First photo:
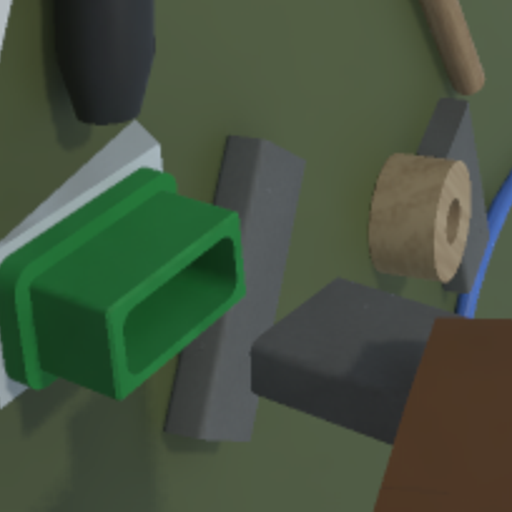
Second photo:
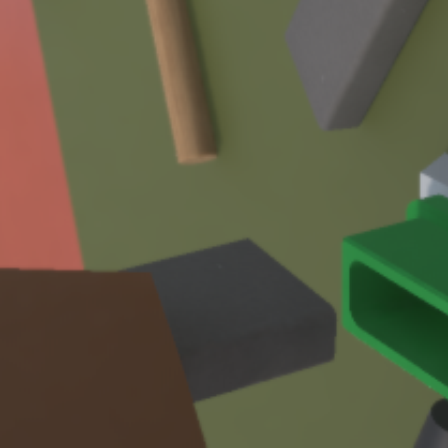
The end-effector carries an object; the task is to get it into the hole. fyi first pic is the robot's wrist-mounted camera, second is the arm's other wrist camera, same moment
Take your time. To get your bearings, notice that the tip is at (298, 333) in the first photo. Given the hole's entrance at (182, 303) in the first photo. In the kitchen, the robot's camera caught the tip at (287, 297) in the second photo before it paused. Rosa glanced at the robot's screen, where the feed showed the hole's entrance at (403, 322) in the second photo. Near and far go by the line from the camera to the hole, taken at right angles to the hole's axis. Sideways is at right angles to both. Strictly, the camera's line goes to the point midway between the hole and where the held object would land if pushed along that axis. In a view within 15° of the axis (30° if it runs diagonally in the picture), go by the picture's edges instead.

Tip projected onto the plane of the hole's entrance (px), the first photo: (215, 305)
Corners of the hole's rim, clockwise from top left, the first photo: (121, 316), (232, 230), (238, 291), (129, 382)
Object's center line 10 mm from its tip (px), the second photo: (209, 318)
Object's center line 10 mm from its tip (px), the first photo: (374, 359)
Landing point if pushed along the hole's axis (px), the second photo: (372, 273)
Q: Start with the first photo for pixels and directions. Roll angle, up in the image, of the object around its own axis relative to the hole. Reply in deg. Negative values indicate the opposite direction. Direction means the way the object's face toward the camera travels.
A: 5
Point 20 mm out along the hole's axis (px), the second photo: (250, 368)
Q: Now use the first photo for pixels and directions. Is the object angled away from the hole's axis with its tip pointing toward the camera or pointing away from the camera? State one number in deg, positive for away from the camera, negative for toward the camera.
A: 0
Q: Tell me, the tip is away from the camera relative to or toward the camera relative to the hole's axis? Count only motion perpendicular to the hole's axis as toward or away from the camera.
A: Away
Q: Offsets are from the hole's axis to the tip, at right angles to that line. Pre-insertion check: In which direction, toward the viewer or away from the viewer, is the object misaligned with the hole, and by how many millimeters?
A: Away from the viewer, 6 mm
